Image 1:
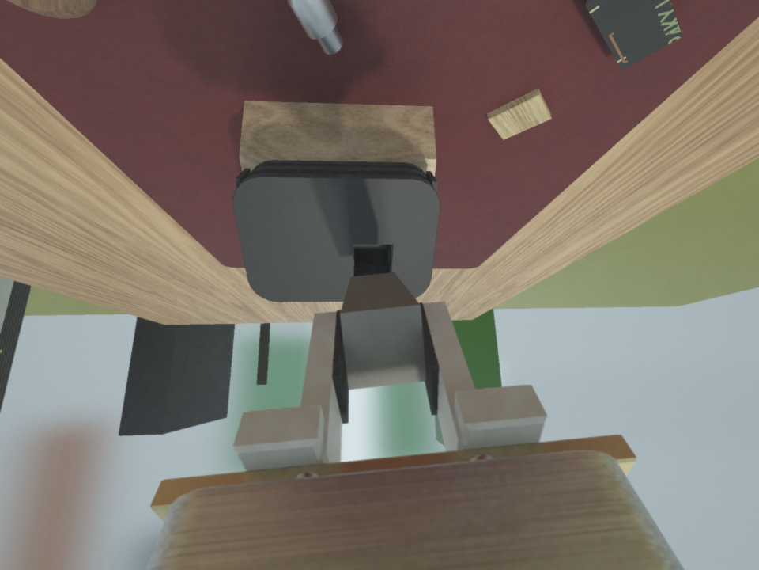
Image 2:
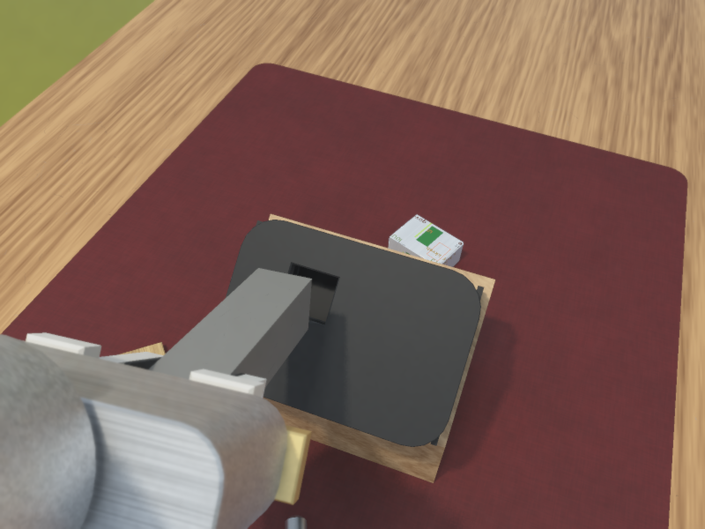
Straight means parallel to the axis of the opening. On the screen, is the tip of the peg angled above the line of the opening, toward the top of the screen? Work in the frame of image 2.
Yes
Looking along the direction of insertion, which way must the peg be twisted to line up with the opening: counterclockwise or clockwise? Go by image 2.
clockwise
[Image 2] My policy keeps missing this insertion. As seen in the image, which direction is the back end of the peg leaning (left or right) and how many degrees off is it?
Left, 6 degrees
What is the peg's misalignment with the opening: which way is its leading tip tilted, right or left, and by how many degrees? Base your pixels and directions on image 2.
Right, 6 degrees
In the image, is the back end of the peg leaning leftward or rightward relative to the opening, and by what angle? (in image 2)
Leftward, 6°
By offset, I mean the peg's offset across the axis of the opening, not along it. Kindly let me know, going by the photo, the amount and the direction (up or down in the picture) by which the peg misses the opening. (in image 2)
Down, 2.0 mm
